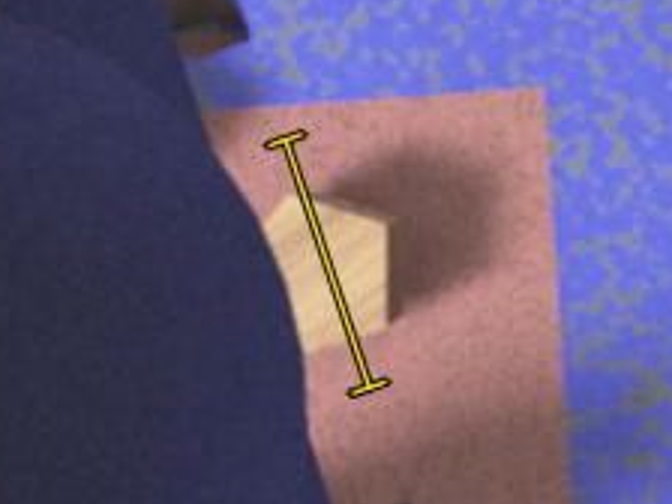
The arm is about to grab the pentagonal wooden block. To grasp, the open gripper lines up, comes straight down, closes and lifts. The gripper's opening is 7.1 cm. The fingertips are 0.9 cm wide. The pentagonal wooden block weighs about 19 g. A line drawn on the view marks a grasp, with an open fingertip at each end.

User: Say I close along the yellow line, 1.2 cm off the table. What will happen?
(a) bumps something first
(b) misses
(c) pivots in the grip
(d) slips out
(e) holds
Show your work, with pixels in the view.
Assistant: Open fingertips: (285, 139) and (369, 387)
Way in: clear.
The fingers overlap it by 1.3 cm from their tips.
Width at the pads: 4.1 cm
Once gripped, the pads press on it head-on.
Weight: about 19 g
Center of mass: (326, 272), 0.2 cm horizontally from the middle of where it's gripped
The pads can hold that.
Answer: e
